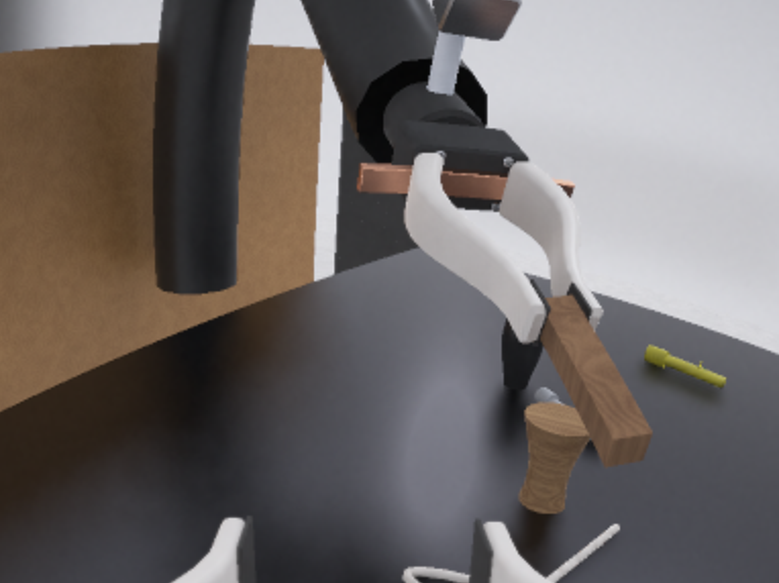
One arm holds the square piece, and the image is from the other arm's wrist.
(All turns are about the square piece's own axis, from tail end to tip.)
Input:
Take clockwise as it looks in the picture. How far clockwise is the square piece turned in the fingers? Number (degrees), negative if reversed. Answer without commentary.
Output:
-12.0

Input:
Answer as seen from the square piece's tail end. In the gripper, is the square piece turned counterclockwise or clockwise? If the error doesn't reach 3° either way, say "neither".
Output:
clockwise
